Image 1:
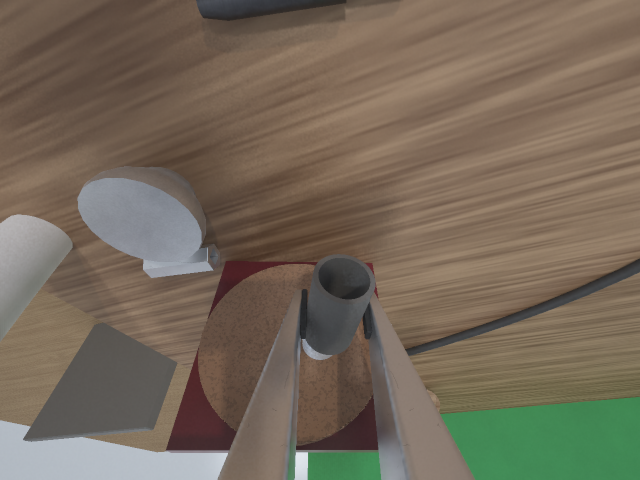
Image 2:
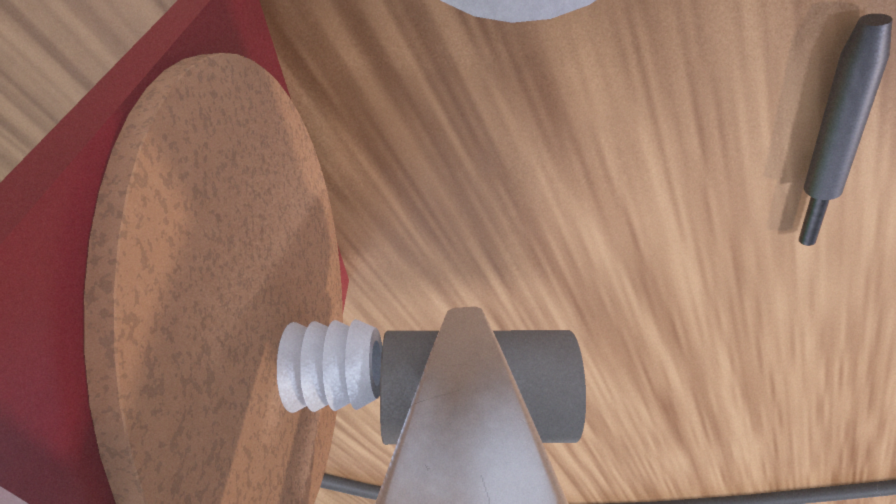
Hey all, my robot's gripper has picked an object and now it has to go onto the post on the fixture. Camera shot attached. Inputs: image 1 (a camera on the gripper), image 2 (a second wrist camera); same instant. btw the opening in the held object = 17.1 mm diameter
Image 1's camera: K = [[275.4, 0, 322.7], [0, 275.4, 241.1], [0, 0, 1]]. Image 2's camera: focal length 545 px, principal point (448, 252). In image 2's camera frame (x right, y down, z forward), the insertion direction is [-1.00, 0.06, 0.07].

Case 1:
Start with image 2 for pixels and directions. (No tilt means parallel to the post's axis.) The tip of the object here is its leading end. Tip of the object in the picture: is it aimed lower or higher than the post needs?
higher
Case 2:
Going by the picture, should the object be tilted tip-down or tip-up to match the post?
tip-down
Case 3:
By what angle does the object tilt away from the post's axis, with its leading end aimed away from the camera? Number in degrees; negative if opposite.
-6.4
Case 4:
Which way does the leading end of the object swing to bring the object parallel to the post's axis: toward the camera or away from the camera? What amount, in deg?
away, 6.4°
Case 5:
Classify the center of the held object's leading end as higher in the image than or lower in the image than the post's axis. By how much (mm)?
lower, 4.3 mm
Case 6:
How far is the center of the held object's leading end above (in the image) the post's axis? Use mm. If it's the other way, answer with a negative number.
-4.3
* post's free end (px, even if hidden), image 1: (320, 324)
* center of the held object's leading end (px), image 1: (328, 330)
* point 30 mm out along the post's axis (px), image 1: (322, 282)
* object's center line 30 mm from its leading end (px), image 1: (341, 286)
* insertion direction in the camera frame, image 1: [-0.03, 0.70, 0.71]
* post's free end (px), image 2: (376, 362)
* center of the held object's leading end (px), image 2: (384, 386)
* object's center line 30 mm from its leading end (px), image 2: (545, 385)
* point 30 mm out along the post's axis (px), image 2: (538, 355)
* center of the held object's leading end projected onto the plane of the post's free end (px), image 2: (377, 386)
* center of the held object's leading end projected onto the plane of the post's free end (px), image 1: (328, 332)
